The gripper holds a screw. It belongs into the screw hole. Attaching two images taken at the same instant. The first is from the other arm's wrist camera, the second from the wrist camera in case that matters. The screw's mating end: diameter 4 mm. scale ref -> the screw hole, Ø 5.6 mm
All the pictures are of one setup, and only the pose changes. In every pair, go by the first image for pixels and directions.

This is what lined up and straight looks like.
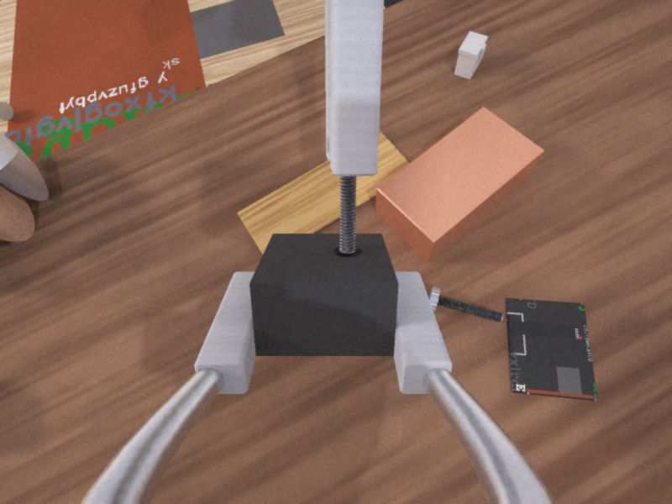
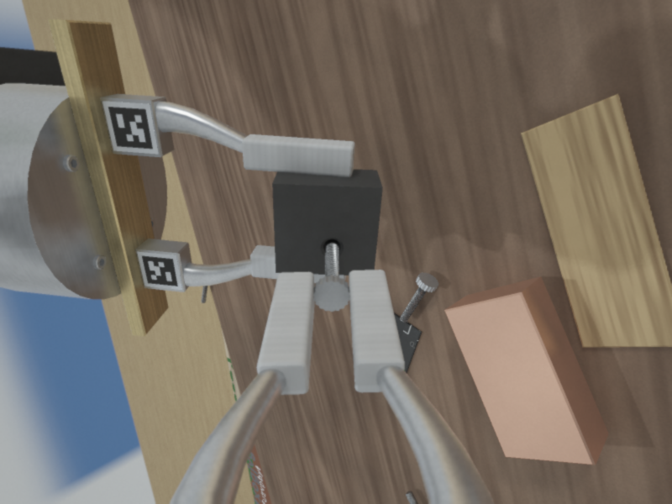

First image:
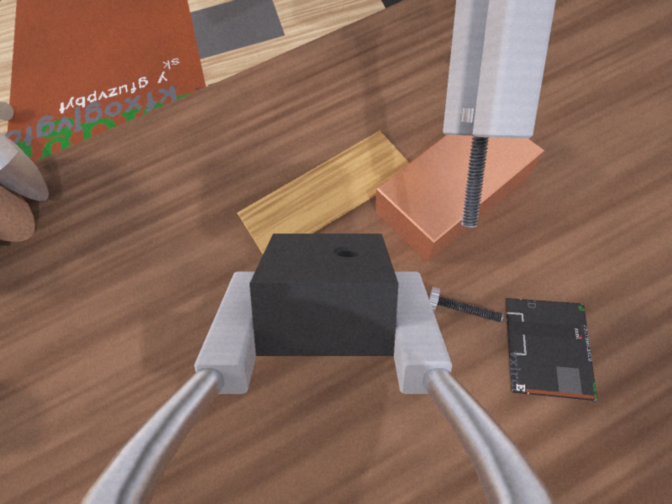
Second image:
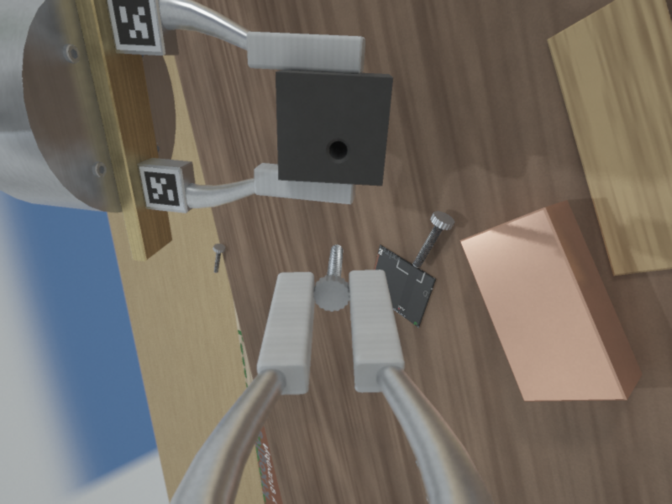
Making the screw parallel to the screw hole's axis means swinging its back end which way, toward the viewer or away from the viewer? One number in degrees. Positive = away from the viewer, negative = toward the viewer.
0

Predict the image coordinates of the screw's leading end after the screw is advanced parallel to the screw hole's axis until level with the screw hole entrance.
(465, 249)

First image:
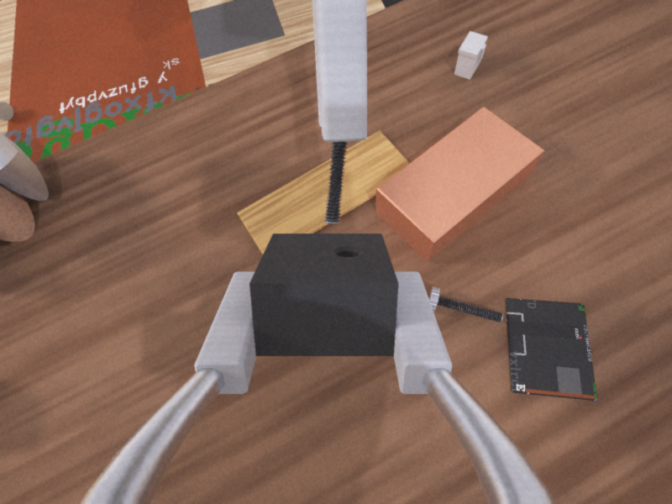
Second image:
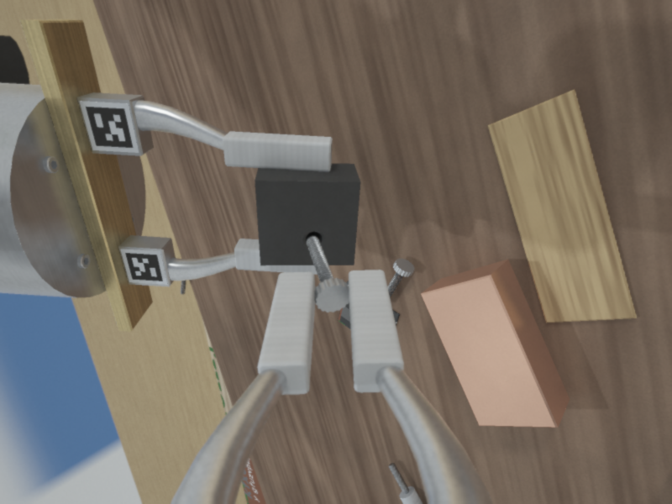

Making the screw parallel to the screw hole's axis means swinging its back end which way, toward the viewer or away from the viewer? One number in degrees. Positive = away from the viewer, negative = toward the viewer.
-11

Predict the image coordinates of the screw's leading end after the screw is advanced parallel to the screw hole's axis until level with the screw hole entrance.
(332, 252)

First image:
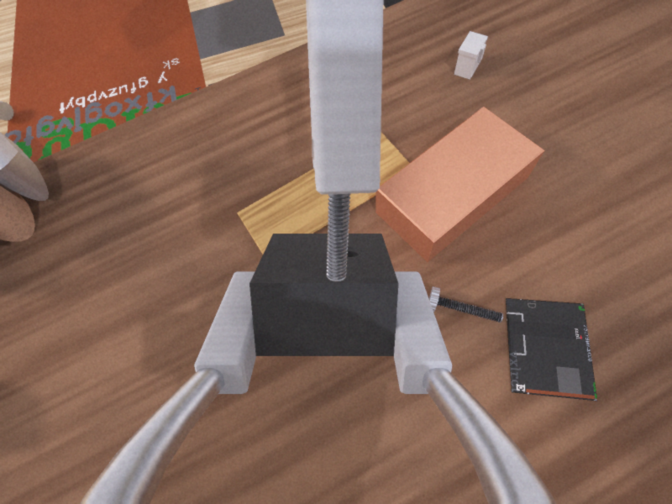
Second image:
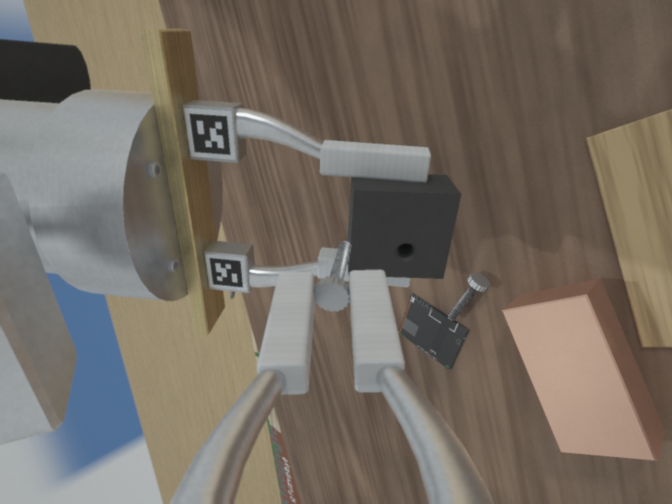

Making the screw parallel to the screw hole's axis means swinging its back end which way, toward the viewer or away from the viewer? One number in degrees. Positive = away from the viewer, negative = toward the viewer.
9

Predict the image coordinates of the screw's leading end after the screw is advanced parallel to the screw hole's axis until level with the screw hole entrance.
(336, 287)

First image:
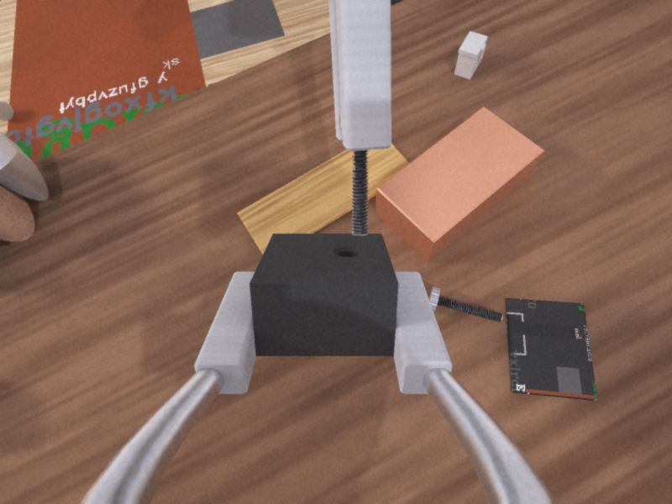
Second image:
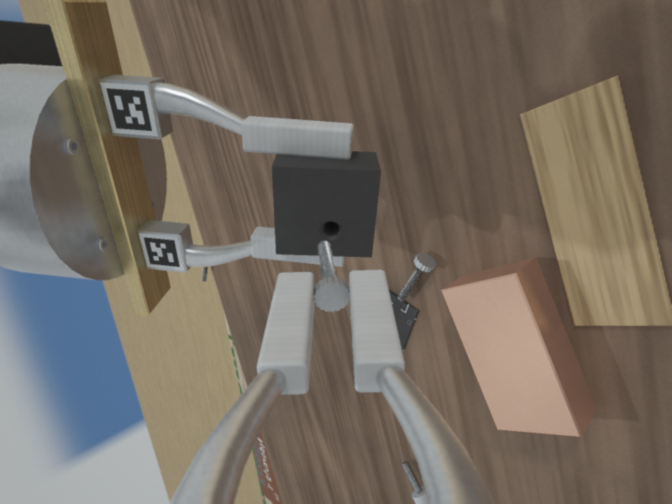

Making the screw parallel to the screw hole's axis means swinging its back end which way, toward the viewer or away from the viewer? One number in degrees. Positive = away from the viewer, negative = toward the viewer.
-6

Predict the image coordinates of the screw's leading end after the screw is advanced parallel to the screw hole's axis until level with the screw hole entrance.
(359, 254)
